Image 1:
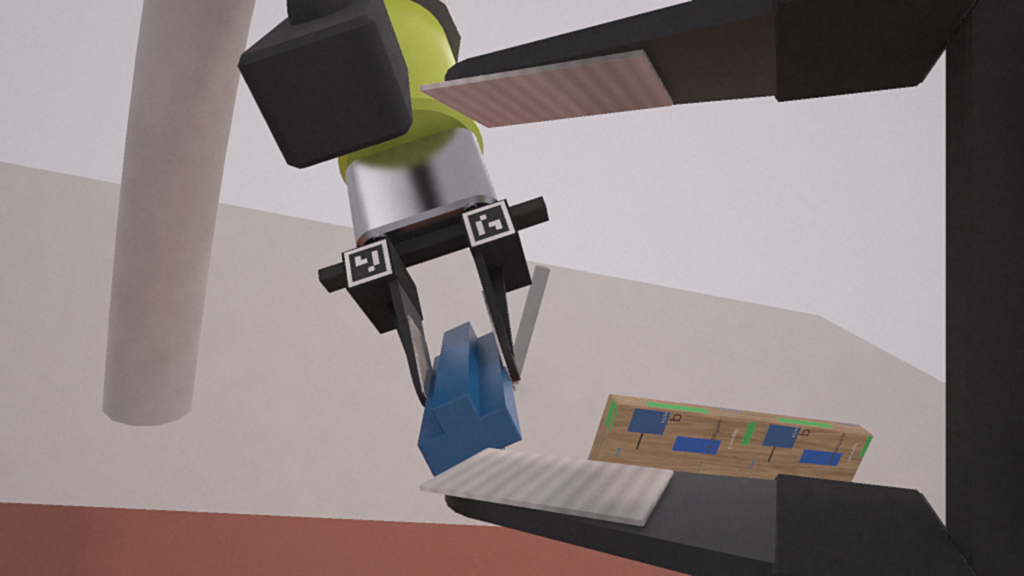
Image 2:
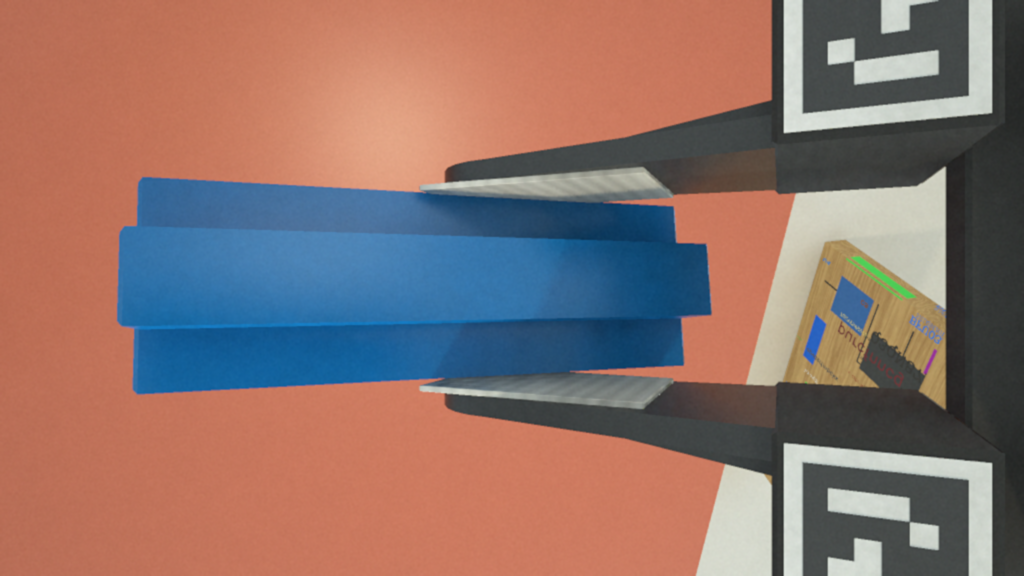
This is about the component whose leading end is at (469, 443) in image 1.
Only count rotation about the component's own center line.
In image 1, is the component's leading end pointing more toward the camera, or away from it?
Toward
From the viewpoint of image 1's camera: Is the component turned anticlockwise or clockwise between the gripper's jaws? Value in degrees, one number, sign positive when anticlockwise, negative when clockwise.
6
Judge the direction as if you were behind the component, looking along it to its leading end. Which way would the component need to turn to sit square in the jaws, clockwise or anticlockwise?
Anticlockwise
